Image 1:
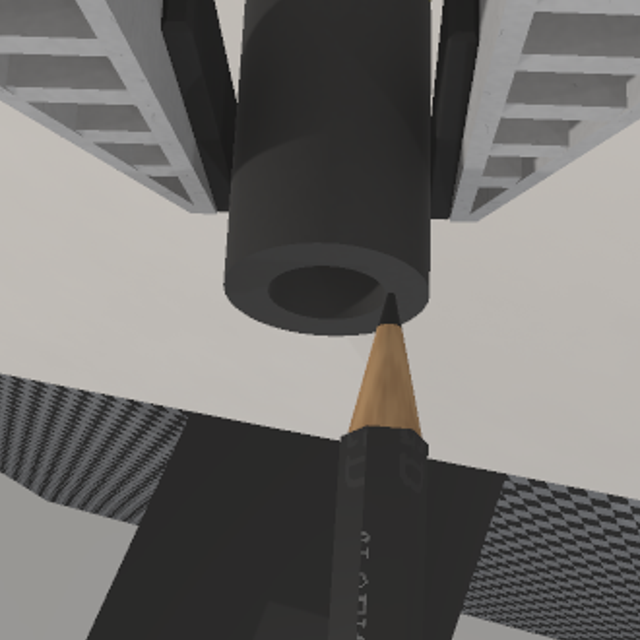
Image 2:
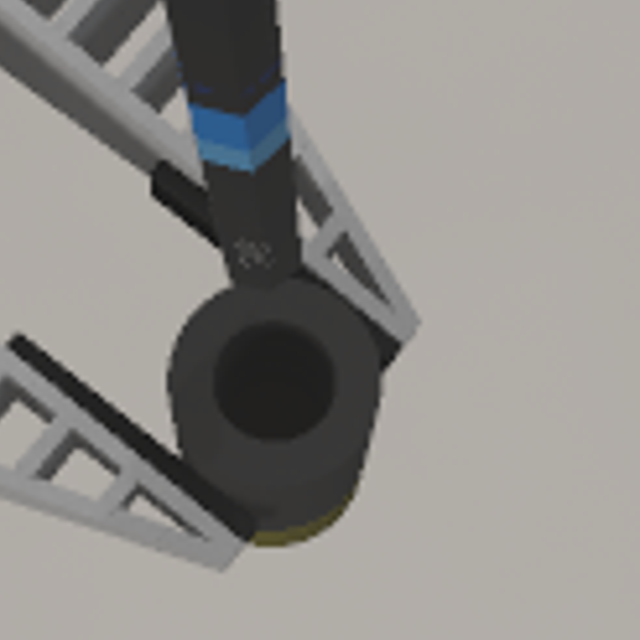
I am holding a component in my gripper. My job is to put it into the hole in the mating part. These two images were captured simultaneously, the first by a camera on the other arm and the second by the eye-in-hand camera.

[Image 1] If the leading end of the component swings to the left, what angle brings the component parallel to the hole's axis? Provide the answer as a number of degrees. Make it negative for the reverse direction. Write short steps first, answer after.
Leading end at (391,294)
20 mm back along its center line: (381,520)
If it were straight, that would be at (386,522)
The difference has a component of 6.2 px to the left
At about 12.62 px/mm, that's 6.2 / 12.62 = 0.5 mm
Its rear end leans asin(0.5 / 20) = 1° that way, so its leading end points to the right
So: 1

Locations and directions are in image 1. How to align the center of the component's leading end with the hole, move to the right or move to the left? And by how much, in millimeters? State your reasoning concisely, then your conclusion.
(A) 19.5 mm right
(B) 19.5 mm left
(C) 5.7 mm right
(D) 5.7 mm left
Leading end at (391,294), hole at (327,294)
Gap along the axis ≈ 2.6 mm
Pushed straight in, it lands at (391,266)
Its miss has a component of 63.7 px to the right
Scale that way ≈ 11.23 px/mm
Offset = 63.7 / 11.23 = 5.7 mm
So: D

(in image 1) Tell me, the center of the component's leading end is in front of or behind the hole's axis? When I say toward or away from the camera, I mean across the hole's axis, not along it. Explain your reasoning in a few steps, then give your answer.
Leading end at (391,294), hole at (327,294)
Gap along the axis ≈ 2.6 mm
Pushed straight in, it lands at (391,266)
Its miss has a component of 29.4 px toward the viewer
Scale that way ≈ 5.19 px/mm
Offset = 29.4 / 5.19 = 5.7 mm
So: in front
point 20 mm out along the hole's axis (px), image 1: (318,505)
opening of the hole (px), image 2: (274,380)
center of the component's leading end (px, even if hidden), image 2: (266,285)
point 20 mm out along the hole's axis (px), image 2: (275,336)
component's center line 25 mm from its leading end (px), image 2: (254,217)
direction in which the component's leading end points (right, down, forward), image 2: [0.03, 0.24, 0.97]
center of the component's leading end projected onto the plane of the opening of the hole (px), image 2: (266,292)
